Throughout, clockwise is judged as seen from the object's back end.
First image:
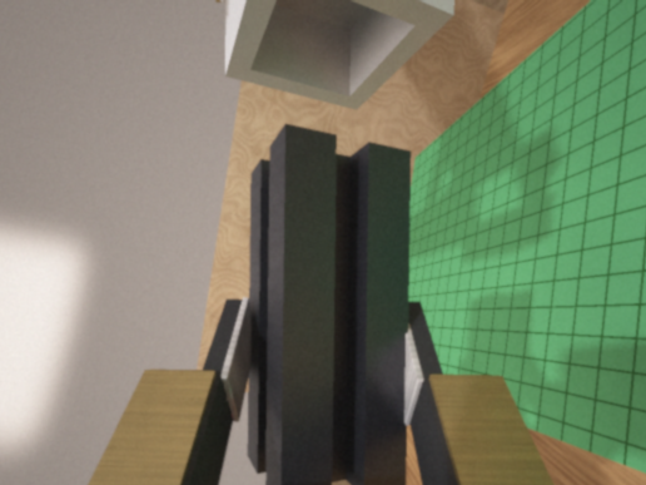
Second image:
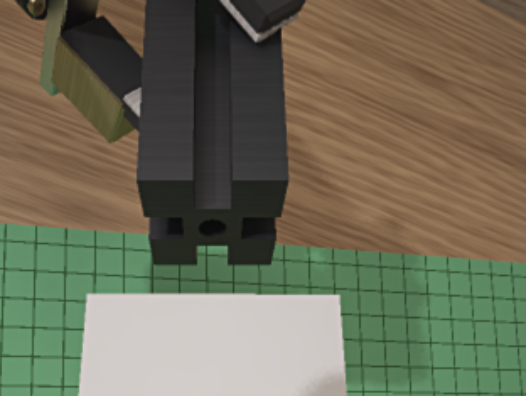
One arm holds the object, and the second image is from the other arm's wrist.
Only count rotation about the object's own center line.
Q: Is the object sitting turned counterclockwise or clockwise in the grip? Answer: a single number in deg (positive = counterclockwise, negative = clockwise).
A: -24
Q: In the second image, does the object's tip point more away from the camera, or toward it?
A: toward
